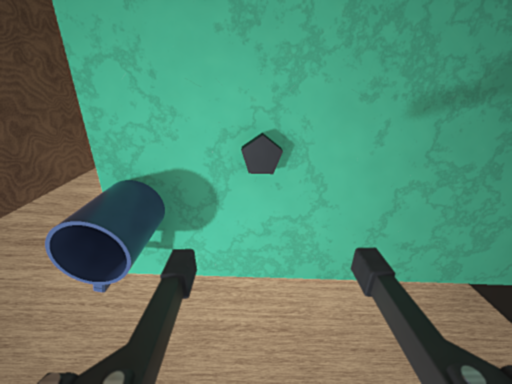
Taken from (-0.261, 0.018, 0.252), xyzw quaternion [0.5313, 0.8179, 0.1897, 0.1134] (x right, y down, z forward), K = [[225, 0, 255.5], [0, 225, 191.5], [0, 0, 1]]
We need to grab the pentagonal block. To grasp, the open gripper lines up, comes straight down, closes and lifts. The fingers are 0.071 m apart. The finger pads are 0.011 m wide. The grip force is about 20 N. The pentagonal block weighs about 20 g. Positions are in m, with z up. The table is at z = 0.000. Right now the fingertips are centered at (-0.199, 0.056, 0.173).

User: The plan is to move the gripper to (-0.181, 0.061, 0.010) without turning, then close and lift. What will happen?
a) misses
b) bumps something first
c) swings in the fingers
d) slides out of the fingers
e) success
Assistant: e
